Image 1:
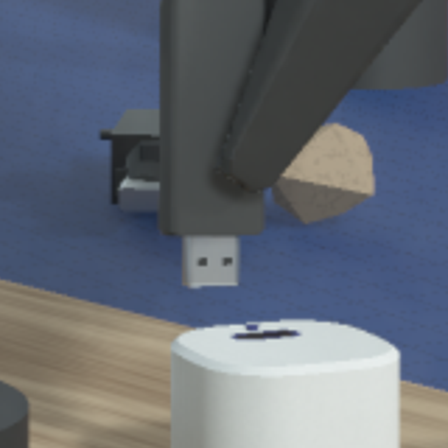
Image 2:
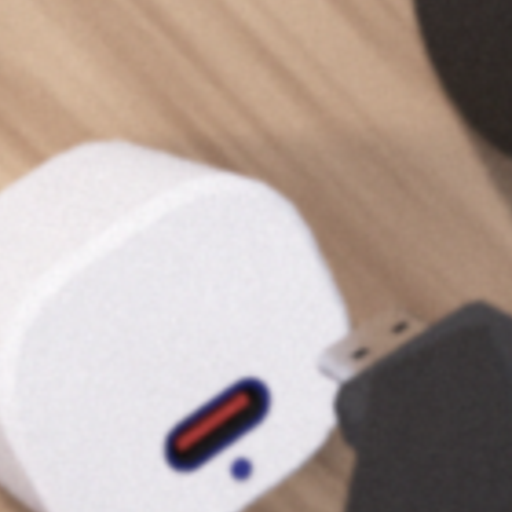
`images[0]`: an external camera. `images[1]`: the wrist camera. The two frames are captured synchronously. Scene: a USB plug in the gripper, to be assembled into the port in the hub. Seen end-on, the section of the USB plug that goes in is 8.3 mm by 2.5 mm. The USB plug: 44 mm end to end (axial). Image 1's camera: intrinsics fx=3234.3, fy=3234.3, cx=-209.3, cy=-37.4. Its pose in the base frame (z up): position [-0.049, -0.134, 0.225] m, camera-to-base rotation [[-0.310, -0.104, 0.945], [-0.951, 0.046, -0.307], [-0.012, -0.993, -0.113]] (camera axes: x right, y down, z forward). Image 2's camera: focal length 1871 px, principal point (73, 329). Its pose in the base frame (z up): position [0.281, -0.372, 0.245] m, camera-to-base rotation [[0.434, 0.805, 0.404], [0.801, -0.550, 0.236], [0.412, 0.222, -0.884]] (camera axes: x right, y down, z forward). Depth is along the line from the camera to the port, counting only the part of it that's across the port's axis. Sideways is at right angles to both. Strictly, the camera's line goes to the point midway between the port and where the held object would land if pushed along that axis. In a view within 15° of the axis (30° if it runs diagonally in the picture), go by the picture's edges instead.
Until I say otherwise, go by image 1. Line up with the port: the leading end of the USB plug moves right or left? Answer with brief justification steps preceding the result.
Tip at (211, 285), port at (266, 335)
Gap along the axis ≈ 8.7 mm
Pushed straight in, it lands at (210, 347)
Its miss has a component of 55.1 px left
Scale that way ≈ 7.31 px/mm
Offset = 55.1 / 7.31 = 7.5 mm
=> Right

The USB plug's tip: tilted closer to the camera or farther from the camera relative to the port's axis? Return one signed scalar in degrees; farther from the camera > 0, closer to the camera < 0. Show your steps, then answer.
If it were straight, the USB plug would be seen about 78° from end-on
It's seen about 84° from end-on
Its rear end leans 84 - 78 = 6° farther from the camera, so its tip points closer to the camera
=> -6

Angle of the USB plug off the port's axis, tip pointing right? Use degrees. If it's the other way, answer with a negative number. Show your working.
Tip at (211, 285)
30 mm back along its center line: (212, 65)
If it were straight, that would be at (211, 68)
The difference has a component of 0.2 px right
At about 7.4 px/mm, that's 0.2 / 7.4 = 0.0 mm
Its rear end leans asin(0.0 / 30) = 0° that way
=> 0

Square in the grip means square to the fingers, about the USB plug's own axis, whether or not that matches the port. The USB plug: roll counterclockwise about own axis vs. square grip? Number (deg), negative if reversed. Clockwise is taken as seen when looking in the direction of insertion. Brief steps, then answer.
Across its tip, its midline runs from (183, 285) to (238, 284)
Square in the fingers, that would run from (186, 286) to (235, 283)
So it's rolled about 13° clockwise
=> -13

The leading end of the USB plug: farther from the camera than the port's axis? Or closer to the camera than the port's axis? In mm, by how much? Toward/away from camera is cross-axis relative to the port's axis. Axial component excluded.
Closer, 7.8 mm

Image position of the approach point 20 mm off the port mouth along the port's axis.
(266, 193)

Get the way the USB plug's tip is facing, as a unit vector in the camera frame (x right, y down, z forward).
[0.00, 1.00, 0.01]

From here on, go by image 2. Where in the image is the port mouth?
(217, 424)

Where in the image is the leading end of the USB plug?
(360, 339)

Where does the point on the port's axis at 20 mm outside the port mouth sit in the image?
(357, 502)

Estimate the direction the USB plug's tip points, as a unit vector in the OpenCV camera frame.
[-0.41, -0.32, 0.85]

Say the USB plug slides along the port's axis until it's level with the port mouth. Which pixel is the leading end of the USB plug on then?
(299, 314)
